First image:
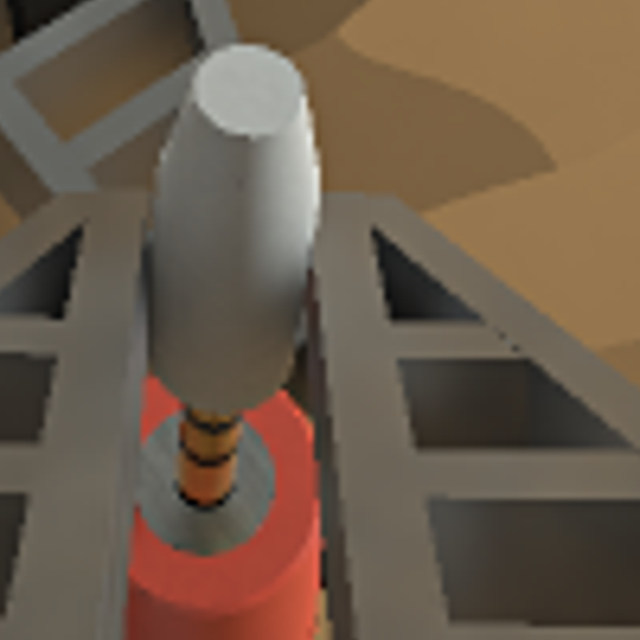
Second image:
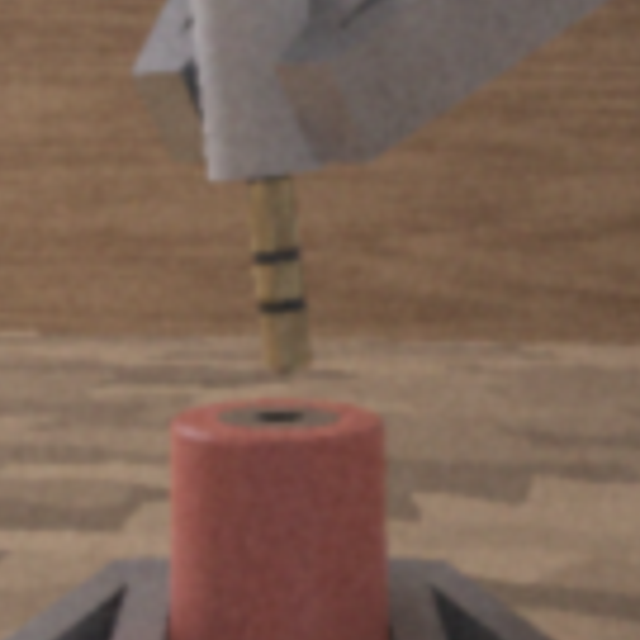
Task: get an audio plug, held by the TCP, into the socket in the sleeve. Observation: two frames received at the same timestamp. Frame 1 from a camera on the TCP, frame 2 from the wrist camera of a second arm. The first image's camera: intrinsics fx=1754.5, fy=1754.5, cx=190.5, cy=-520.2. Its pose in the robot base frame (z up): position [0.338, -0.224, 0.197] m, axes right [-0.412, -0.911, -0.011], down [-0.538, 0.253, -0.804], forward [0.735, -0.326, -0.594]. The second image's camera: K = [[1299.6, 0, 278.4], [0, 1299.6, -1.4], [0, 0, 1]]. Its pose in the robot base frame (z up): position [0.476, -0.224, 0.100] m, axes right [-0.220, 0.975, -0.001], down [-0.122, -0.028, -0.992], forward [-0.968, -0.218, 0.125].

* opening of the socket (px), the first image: (204, 479)
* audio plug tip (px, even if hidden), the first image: (204, 477)
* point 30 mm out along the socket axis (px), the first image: (200, 211)
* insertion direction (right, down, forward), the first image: [0.01, 0.80, 0.59]
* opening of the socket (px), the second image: (278, 417)
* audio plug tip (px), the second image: (289, 370)
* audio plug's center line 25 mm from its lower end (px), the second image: (252, 24)
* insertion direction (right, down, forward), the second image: [0.00, 0.99, -0.12]
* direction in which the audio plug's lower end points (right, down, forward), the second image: [0.11, 0.99, -0.10]
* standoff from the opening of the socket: 3 mm
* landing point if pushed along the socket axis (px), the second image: (289, 414)
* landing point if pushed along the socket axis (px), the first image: (204, 500)
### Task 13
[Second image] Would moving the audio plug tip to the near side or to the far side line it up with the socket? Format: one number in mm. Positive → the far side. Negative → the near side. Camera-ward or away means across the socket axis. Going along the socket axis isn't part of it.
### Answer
-1
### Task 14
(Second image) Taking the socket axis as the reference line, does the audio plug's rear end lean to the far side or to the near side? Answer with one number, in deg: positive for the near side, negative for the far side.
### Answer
1
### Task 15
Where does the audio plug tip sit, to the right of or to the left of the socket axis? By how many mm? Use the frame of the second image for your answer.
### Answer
right, 1 mm
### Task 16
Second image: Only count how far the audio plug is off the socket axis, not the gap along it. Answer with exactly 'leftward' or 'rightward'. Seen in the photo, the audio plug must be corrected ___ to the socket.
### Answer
leftward
